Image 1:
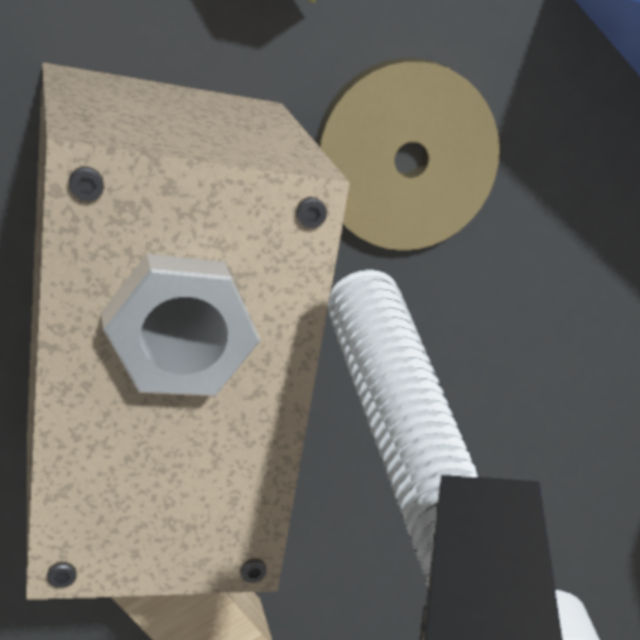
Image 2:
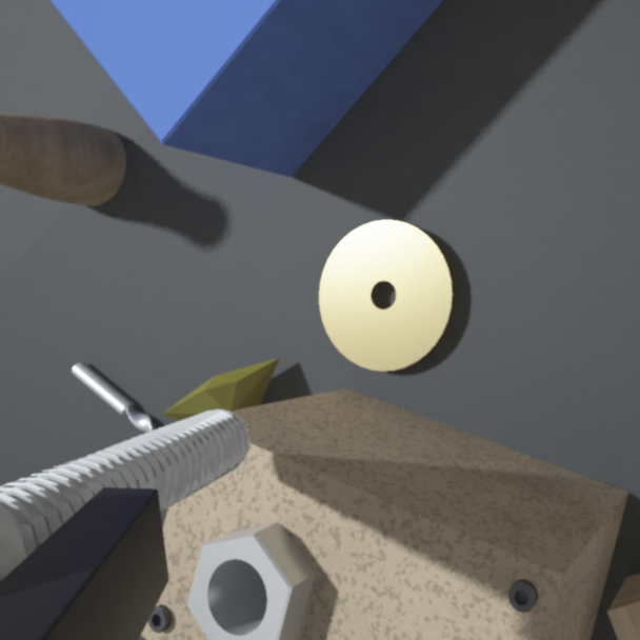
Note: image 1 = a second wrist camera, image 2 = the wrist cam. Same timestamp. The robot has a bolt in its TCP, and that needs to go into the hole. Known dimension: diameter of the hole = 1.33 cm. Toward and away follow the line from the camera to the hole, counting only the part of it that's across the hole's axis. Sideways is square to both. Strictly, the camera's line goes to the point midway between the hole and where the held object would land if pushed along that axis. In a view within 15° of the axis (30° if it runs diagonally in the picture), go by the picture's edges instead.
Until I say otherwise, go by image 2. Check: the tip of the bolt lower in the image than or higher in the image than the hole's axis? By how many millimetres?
Higher, 27.1 mm

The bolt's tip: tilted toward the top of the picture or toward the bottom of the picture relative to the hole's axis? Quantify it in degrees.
Up, 8 degrees

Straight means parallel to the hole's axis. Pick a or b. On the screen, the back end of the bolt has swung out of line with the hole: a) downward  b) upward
a
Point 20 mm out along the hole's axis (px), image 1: (202, 394)
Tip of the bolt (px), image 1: (362, 297)
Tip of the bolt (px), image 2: (219, 441)

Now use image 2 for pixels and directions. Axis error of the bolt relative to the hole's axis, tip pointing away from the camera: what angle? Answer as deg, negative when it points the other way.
17

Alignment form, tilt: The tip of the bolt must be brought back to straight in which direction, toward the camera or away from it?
The tip must be brought back 17° toward the camera.
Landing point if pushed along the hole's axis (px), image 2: (230, 438)
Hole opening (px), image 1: (184, 336)
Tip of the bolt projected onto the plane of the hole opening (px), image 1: (357, 290)
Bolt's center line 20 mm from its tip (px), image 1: (396, 384)
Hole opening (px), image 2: (236, 597)
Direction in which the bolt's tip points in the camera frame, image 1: [-0.33, -0.74, 0.59]
